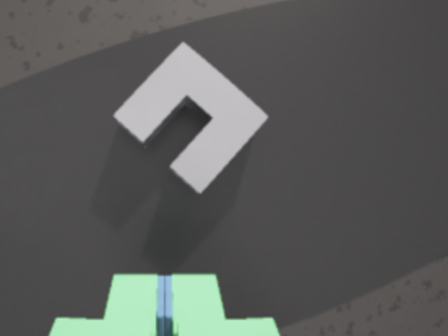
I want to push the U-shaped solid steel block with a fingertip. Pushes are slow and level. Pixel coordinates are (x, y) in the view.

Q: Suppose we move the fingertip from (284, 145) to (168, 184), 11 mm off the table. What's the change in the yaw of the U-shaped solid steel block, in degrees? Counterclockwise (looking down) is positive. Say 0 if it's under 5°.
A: -26
